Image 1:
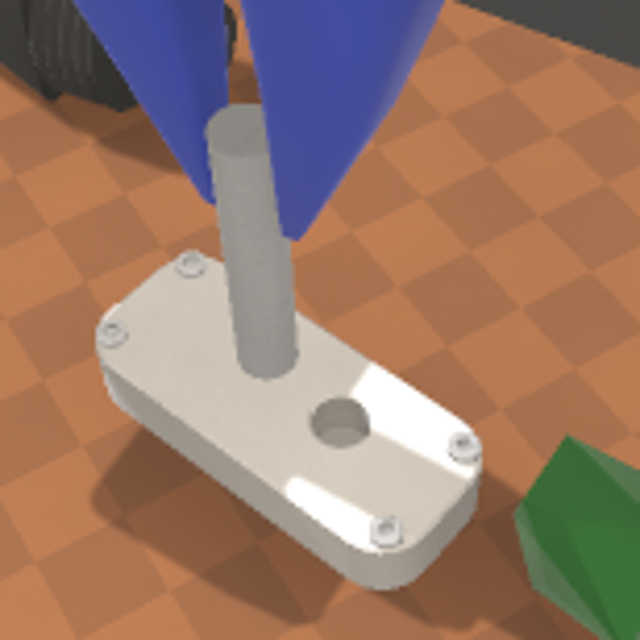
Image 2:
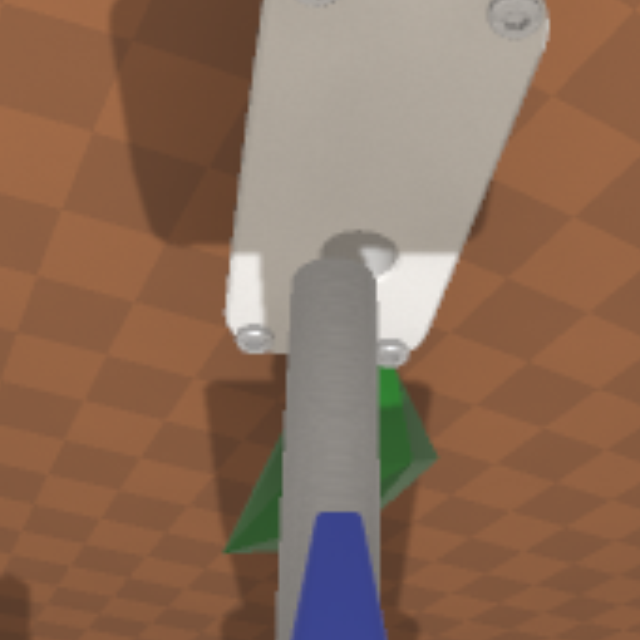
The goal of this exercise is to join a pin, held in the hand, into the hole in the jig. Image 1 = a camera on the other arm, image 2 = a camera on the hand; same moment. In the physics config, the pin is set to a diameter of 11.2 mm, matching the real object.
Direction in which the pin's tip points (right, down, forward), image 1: [0.02, 0.56, 0.83]
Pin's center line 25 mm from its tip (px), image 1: (258, 265)
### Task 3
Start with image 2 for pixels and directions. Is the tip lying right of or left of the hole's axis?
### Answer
Left
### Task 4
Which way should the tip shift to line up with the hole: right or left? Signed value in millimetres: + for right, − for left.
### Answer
3
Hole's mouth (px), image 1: (341, 420)
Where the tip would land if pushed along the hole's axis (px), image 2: (335, 197)
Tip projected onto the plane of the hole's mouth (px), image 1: (273, 404)
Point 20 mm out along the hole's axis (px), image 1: (339, 358)
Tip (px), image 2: (334, 285)
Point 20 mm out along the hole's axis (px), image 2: (359, 365)
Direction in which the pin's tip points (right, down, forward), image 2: [0.01, -0.92, 0.39]
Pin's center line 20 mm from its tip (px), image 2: (331, 414)
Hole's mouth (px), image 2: (359, 258)
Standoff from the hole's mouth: 16 mm
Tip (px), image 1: (267, 354)
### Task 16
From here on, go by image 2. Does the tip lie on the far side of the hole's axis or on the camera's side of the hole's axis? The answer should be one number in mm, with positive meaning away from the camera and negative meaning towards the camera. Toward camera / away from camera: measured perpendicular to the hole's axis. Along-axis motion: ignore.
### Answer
-13
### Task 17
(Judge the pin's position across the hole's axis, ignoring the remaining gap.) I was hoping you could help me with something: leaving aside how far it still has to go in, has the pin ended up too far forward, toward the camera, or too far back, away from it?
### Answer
forward
